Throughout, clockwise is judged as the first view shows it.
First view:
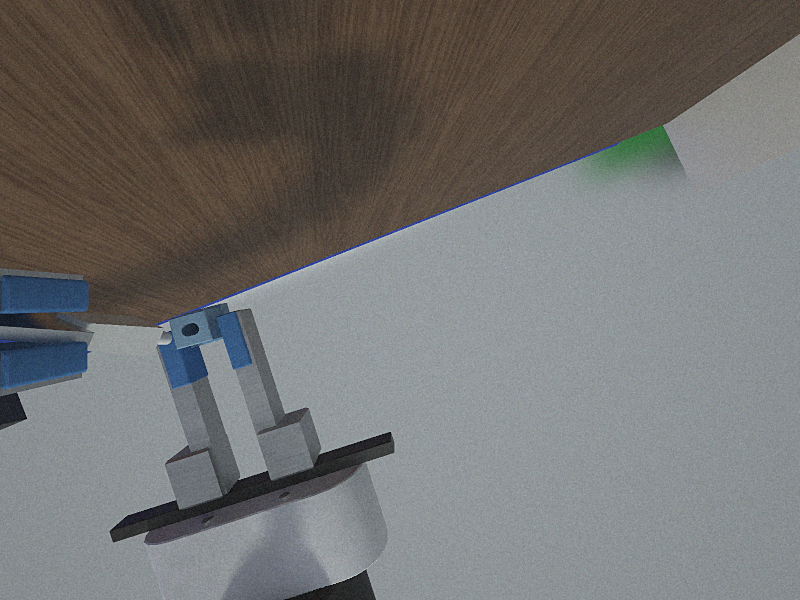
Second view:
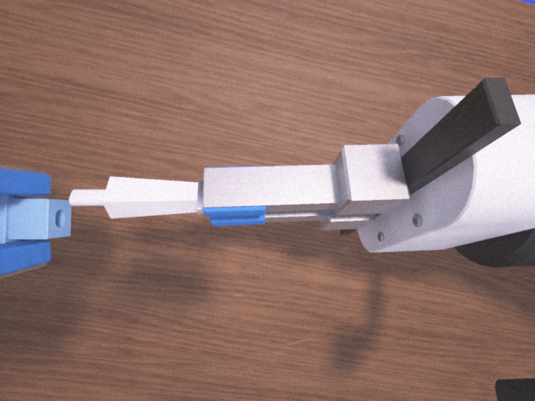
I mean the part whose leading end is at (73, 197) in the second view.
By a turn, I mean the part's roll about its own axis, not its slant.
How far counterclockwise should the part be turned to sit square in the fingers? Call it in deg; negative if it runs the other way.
19.9

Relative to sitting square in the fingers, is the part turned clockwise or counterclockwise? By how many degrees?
19.9° clockwise
